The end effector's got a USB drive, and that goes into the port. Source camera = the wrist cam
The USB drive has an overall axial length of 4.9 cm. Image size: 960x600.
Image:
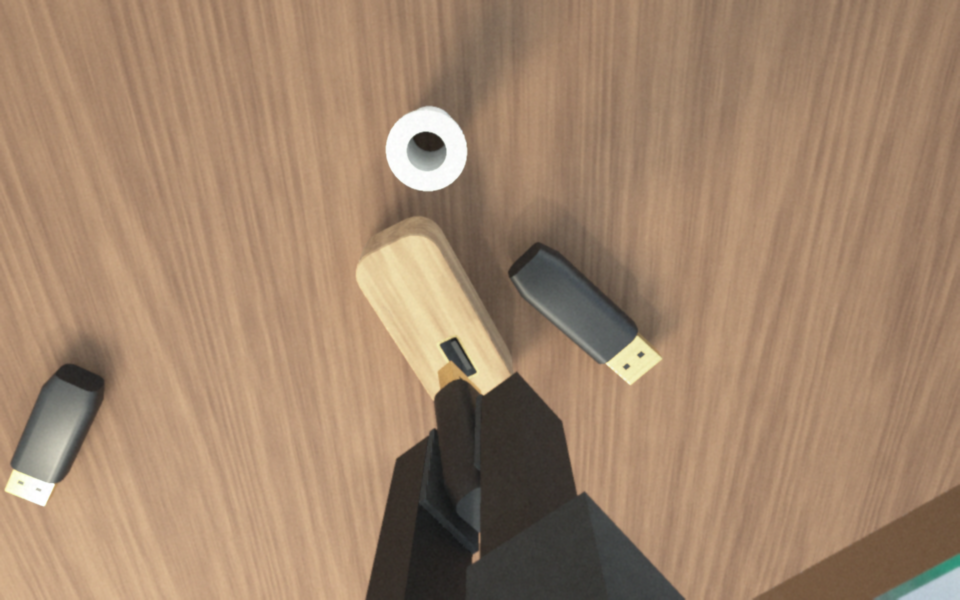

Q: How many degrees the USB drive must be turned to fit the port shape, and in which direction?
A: 13° clockwise
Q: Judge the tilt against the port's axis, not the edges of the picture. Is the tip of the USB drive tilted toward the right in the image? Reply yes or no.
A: no
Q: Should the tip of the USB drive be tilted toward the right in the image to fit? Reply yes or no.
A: yes
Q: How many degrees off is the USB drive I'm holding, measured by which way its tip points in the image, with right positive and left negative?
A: -6°
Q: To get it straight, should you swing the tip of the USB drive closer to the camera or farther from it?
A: closer
